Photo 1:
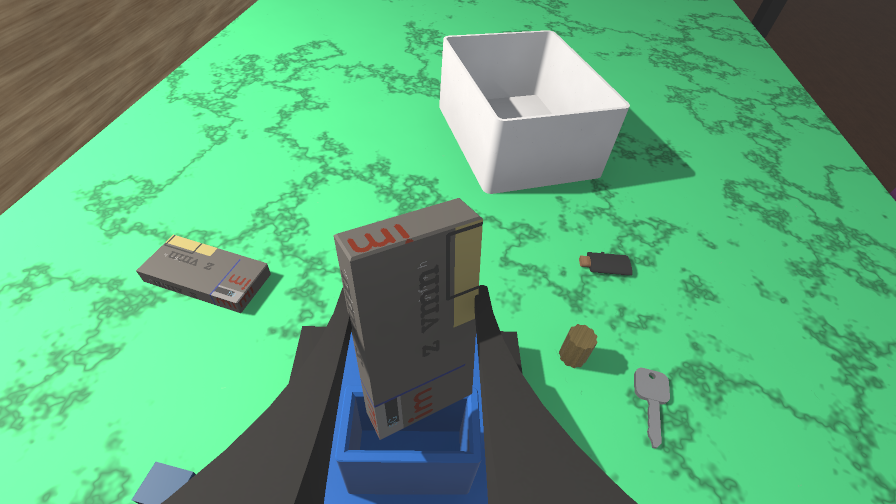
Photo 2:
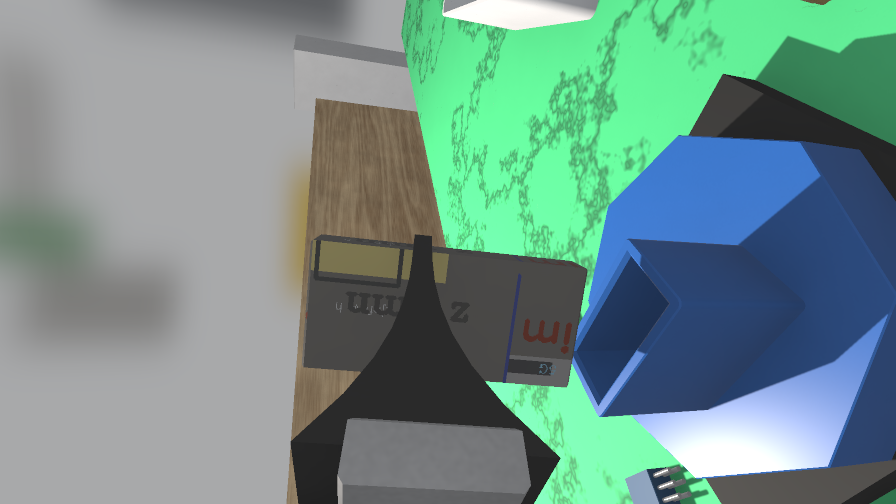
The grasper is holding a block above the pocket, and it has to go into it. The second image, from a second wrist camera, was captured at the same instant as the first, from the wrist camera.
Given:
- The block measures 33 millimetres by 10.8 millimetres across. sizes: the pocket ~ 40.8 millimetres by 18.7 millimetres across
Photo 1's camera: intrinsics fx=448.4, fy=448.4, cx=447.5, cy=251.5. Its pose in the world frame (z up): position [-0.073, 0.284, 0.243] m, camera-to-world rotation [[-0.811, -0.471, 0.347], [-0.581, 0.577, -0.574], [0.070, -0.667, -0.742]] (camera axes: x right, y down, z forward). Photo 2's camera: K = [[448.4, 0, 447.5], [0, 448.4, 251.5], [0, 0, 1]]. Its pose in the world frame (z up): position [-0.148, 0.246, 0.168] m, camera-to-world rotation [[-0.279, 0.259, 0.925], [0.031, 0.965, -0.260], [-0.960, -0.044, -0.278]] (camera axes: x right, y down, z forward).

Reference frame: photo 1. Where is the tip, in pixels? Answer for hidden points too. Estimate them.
(420,403)
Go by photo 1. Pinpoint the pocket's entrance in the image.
(410,421)
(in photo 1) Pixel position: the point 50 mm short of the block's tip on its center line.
(413,291)
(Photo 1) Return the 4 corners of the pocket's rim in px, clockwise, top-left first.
(355,395), (467,397), (470,450), (348,448)
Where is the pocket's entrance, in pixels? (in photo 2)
(612,330)
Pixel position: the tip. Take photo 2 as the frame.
(571,323)
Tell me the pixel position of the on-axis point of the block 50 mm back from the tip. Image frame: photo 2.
(390,306)
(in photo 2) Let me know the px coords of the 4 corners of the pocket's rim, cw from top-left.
(627,255), (665,303), (598,400), (573,351)
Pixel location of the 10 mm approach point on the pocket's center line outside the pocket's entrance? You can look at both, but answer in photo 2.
(582,331)
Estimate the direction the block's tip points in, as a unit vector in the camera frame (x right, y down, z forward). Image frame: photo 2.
[0.99, 0.10, 0.10]
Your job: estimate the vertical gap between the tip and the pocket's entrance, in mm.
14.6 mm
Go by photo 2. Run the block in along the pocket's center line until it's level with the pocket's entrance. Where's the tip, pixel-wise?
(616,323)
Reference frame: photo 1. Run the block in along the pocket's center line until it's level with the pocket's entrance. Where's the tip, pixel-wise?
(419,421)
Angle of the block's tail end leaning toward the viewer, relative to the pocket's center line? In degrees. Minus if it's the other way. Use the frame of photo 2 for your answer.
-10
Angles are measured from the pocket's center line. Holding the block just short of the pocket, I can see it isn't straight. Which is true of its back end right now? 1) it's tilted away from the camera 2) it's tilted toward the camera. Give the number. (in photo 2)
1
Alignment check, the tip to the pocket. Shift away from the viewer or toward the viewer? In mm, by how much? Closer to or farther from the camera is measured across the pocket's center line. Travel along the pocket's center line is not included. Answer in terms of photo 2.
away, 2.1 mm
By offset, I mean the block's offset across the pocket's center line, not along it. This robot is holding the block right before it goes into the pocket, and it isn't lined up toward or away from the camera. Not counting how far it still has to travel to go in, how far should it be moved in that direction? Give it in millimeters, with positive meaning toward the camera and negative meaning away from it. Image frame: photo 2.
-2.1 mm
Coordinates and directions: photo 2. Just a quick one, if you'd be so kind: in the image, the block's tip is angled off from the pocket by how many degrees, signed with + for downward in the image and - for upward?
+5°
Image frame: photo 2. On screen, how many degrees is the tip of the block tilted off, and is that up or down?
5°, down
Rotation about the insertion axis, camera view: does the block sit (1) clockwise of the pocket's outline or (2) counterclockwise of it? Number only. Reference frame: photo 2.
2
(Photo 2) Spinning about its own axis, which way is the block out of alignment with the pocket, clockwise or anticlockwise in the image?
It's out anticlockwise.
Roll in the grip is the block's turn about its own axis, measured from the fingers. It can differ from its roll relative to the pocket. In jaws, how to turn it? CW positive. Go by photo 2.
+29°
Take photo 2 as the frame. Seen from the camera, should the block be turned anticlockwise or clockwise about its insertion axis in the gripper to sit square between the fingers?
Clockwise
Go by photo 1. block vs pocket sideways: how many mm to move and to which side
3.0 mm, left
